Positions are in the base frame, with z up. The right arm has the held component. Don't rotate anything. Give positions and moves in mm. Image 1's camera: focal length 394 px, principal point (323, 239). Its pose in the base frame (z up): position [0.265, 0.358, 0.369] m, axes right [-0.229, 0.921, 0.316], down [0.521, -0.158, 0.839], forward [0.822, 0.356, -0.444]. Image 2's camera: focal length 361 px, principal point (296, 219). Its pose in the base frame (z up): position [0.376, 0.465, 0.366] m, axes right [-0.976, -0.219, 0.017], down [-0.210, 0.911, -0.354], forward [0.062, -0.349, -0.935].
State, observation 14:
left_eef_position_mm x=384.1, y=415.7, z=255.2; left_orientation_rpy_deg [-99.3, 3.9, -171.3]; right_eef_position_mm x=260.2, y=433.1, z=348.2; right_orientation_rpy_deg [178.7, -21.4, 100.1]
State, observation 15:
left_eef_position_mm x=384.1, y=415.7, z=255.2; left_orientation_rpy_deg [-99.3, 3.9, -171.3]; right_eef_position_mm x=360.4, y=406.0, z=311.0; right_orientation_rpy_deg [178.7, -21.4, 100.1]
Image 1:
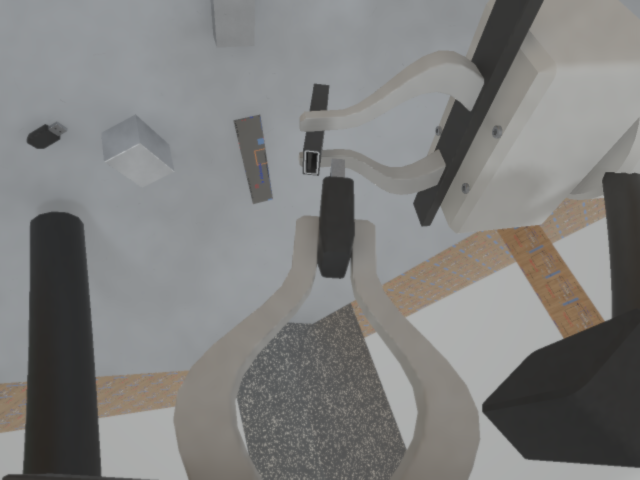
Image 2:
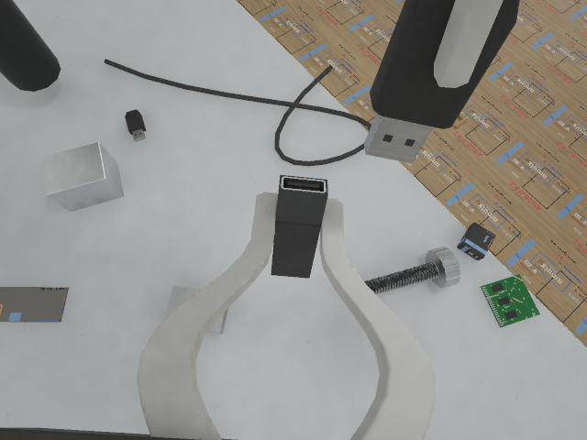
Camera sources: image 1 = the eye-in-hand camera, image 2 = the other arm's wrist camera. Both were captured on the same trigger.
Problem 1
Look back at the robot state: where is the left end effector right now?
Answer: x=384.1, y=415.7, z=255.2
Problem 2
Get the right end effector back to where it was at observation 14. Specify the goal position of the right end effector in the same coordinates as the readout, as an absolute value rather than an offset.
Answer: x=260.2, y=433.1, z=348.2
